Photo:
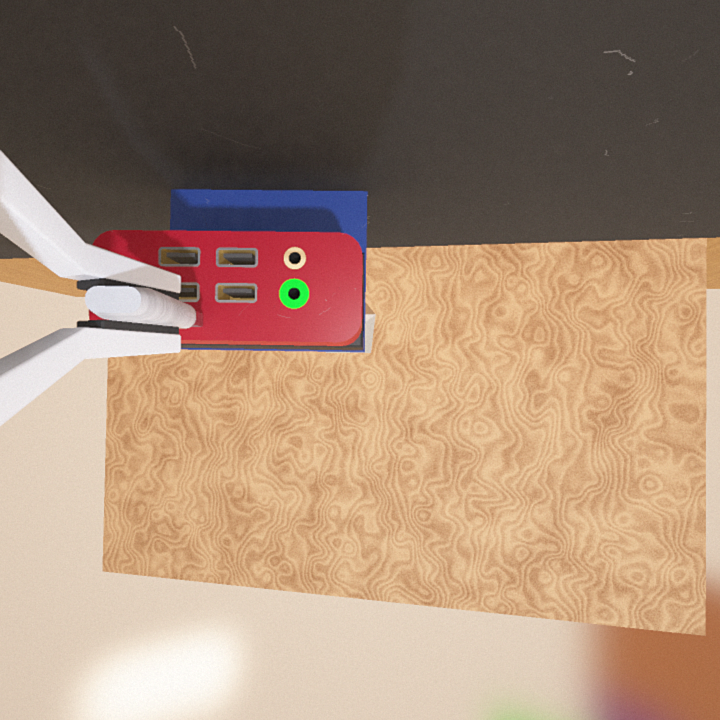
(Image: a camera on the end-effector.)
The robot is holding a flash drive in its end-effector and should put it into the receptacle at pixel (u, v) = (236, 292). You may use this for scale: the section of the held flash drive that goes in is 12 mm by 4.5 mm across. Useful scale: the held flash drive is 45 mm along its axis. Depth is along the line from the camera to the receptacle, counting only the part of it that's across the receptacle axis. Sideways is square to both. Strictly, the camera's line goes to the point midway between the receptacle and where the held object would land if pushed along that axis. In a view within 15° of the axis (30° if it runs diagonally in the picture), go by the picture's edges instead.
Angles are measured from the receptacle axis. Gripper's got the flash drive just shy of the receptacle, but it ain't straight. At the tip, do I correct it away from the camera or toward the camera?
Toward
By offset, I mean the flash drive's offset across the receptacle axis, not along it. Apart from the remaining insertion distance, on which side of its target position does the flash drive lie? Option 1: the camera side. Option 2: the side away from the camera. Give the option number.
2
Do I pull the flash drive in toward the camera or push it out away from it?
Pull it in toward the camera, 12.5 mm.
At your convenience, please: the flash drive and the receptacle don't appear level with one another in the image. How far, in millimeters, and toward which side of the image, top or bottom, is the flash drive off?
Toward the bottom, 14.6 mm
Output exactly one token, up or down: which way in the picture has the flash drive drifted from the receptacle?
down
